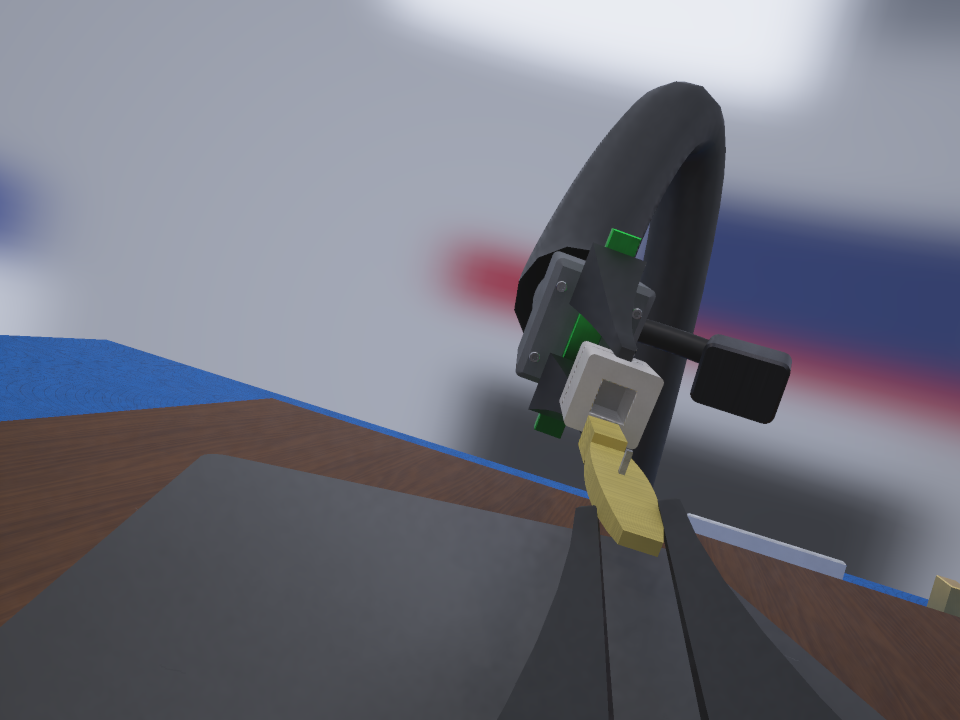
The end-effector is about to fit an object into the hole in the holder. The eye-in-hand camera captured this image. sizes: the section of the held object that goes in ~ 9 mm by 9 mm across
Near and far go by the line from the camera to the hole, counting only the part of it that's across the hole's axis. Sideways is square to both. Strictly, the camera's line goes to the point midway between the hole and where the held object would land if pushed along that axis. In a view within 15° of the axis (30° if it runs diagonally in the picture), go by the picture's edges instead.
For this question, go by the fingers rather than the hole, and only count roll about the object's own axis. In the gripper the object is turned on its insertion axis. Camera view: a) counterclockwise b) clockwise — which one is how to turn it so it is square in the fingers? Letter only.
a
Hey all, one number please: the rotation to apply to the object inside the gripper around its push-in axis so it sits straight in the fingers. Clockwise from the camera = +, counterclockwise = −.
-26°
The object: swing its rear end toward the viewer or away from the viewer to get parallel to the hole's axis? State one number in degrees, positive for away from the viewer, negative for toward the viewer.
0
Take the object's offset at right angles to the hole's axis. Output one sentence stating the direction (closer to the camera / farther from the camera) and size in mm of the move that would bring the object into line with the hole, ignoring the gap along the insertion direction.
Move it 6 mm closer to the camera.
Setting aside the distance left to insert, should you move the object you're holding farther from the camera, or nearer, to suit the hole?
Nearer
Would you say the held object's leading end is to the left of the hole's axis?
Yes
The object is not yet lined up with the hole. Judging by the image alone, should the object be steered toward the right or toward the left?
Toward the right
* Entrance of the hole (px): (613, 402)
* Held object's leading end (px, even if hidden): (598, 433)
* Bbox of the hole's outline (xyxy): [590, 379, 637, 424]
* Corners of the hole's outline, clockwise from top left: (603, 379), (637, 392), (623, 424), (590, 412)
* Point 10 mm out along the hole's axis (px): (618, 411)
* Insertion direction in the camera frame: [0.06, -0.18, 0.98]
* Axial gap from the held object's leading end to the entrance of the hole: 3 mm
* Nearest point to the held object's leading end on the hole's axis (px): (614, 404)
